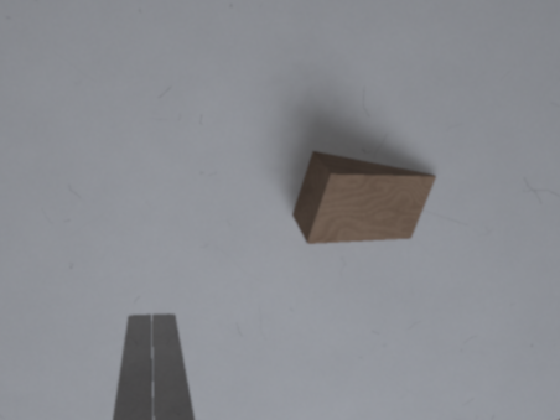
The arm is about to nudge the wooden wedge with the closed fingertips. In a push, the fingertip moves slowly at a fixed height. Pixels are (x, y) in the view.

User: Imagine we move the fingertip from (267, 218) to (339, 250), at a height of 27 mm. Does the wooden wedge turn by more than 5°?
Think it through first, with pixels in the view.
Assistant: In the view, it goes mostly right.
The center of mass is at (352, 200). Projected to the push's height, it's at (360, 211).
The push's line passes below the center of mass.
Pushing right, below the center of mass, turns it counterclockwise.
Answer: Yes
